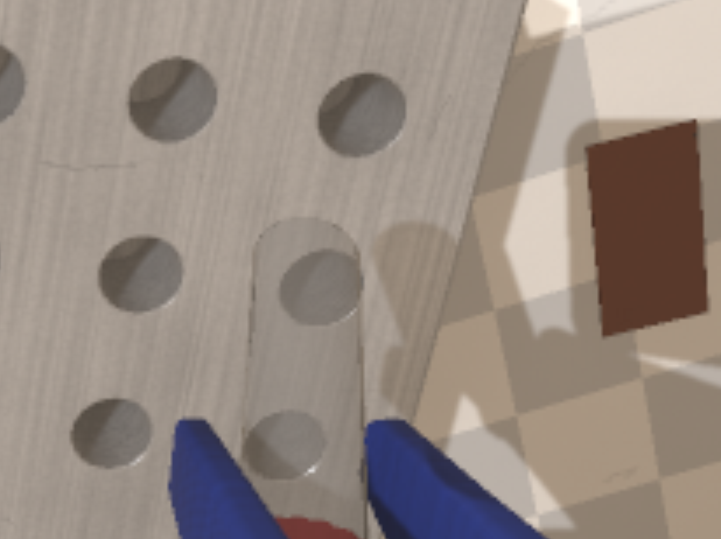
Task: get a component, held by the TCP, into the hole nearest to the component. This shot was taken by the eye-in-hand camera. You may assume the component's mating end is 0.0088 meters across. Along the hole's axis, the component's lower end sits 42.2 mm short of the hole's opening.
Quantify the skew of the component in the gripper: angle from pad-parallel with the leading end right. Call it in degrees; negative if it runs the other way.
16
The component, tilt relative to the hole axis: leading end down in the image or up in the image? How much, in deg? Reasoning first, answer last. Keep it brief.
Leading end at (305, 249)
20 mm back along its center line: (303, 434)
If it were straight, that would be at (405, 367)
The difference has a component of 83.5 px down in the image
At about 11.92 px/mm, that's 83.5 / 11.92 = 7.0 mm
Its rear end leans asin(7.0 / 20) = 20° that way, so its leading end points up in the image
=> up, 20°
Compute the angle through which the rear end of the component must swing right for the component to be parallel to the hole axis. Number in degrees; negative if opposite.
17
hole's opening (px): (173, 101)
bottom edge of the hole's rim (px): (169, 142)
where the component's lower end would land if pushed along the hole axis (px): (177, 98)
